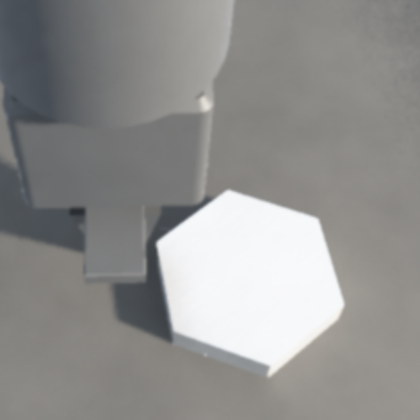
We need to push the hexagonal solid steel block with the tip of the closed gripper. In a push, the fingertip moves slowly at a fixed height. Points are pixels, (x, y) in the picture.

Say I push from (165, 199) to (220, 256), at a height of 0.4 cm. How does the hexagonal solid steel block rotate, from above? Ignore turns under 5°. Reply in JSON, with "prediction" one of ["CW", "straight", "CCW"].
{"prediction": "straight"}
